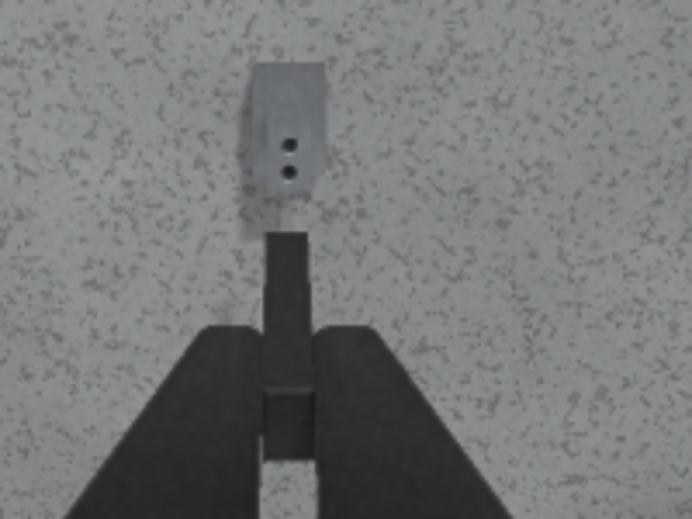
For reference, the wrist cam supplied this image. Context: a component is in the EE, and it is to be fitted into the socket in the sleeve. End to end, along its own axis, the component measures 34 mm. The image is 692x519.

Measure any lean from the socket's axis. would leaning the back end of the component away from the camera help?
no
